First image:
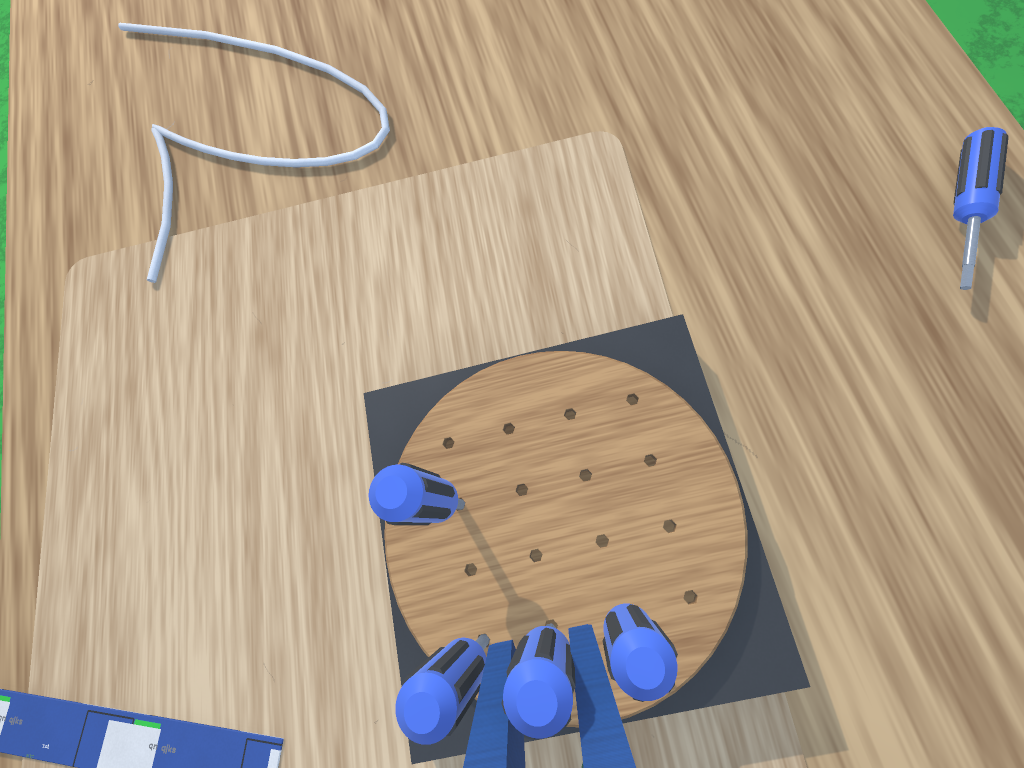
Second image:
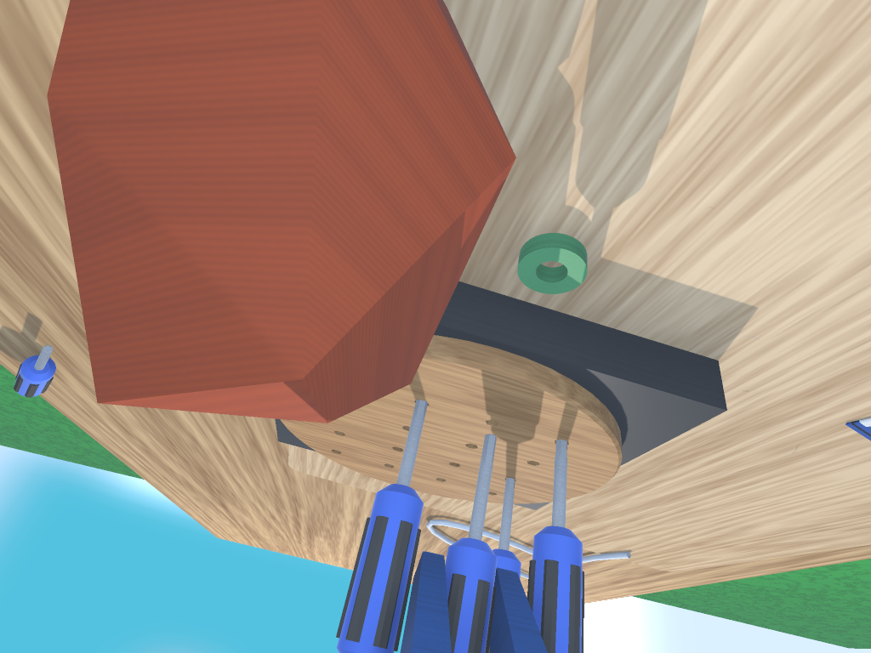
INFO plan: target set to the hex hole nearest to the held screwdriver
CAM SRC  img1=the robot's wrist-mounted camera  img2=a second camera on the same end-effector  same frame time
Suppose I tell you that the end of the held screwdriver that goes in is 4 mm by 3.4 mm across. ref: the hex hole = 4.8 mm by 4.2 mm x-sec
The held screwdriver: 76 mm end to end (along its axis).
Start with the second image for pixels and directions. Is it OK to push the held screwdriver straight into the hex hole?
Yes. It's lined up and straight, so push it straight in.
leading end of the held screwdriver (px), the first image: (550, 629)
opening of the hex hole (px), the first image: (551, 626)
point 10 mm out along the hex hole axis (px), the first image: (549, 632)
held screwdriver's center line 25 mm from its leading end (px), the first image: (547, 645)
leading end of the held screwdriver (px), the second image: (490, 436)
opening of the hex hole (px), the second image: (492, 423)
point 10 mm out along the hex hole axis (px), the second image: (488, 452)
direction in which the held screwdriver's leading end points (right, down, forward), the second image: [0.21, -0.79, 0.57]
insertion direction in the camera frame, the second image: [0.19, -0.80, 0.57]
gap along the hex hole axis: 4.5 mm
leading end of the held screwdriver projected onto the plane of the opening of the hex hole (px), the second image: (492, 423)
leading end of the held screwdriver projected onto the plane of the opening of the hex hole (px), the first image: (551, 626)
